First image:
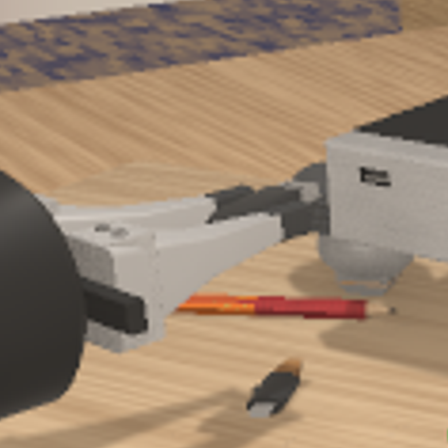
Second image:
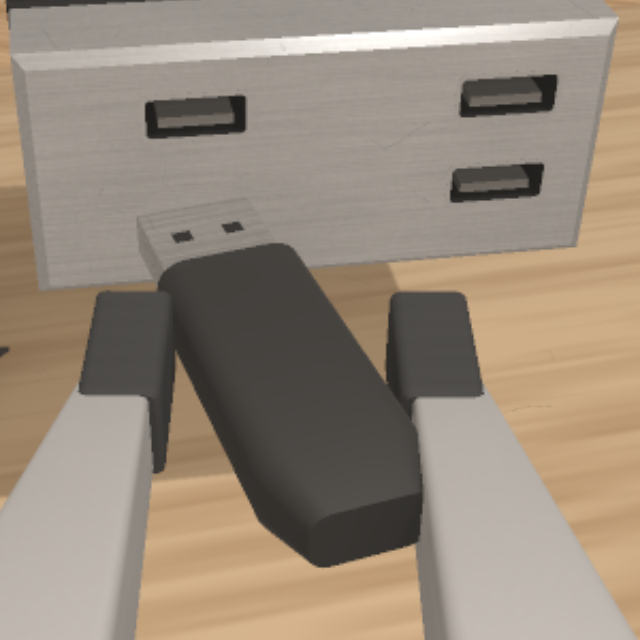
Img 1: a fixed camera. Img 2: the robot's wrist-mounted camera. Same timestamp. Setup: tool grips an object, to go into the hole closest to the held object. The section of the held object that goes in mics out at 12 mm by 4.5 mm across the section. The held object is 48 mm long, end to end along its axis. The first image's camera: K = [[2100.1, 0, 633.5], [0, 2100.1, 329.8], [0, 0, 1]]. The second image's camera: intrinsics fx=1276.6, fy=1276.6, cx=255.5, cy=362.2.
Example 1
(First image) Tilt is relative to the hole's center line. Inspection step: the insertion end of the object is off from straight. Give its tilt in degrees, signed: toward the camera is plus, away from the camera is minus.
-10°

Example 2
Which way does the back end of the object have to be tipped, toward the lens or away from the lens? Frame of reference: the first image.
Away from the lens

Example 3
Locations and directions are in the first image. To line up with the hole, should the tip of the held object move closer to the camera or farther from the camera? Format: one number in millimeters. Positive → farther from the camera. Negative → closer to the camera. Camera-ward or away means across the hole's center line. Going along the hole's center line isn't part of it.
-2.1

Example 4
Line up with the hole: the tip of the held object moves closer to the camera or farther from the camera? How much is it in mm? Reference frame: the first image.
2.1 mm closer

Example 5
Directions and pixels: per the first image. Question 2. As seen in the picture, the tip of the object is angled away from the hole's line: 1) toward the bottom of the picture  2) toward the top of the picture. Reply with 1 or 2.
2

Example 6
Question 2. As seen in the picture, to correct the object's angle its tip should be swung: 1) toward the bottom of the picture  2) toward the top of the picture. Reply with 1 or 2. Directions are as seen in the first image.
1

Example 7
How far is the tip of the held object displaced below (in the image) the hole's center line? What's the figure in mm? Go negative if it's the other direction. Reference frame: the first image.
-4.7

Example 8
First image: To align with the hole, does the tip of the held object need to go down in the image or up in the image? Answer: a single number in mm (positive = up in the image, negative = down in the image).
-4.7
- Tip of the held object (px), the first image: (303, 188)
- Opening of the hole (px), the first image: (374, 177)
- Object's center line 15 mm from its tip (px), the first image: (278, 201)
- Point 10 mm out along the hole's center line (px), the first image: (355, 184)
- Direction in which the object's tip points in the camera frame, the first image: [0.38, -0.32, 0.87]
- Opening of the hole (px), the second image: (196, 117)
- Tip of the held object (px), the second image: (192, 223)
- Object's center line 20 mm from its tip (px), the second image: (254, 329)
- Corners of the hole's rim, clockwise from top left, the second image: (144, 101), (246, 94), (246, 132), (146, 139)
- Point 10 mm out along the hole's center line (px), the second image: (205, 155)
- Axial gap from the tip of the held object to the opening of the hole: 30.6 mm
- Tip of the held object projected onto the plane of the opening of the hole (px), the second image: (165, 93)
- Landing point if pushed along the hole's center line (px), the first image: (365, 165)

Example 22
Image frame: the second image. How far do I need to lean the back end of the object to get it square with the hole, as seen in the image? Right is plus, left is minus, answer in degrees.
-10°

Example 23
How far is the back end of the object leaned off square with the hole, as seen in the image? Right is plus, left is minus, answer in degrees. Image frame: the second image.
10°
